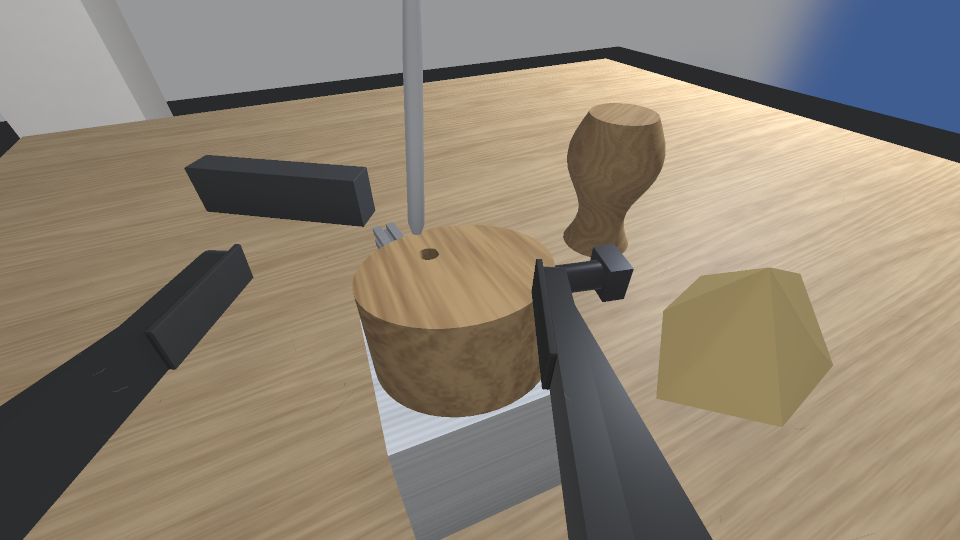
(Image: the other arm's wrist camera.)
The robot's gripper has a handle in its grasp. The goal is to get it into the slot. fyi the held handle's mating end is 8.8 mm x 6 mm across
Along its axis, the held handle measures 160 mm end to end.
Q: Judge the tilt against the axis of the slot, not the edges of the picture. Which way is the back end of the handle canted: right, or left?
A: It's canted right.
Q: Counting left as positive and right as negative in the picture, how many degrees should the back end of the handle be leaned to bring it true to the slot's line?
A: 8°
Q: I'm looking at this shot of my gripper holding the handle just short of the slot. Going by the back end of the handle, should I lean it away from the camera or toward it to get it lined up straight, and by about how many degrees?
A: Toward the camera, 2°
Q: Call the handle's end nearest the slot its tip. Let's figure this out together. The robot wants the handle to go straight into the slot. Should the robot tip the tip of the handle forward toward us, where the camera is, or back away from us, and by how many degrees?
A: Back away from us, 2 degrees.
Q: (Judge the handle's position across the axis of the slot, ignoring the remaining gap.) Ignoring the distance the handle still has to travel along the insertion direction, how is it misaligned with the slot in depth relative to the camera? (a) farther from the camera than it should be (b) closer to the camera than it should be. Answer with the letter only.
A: a
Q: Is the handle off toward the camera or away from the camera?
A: away from the camera
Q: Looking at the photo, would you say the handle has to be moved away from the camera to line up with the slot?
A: No
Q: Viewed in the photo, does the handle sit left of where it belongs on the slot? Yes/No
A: Yes
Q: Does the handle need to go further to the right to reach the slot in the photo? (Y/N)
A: Y
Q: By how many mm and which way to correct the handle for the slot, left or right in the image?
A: 3.5 mm right
